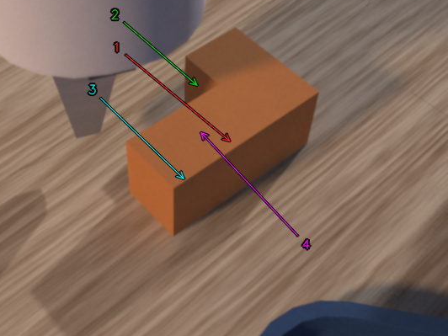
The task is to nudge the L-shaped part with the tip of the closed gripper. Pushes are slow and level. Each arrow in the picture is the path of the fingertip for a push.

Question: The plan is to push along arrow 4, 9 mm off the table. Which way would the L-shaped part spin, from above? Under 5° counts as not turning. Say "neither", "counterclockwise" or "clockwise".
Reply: clockwise
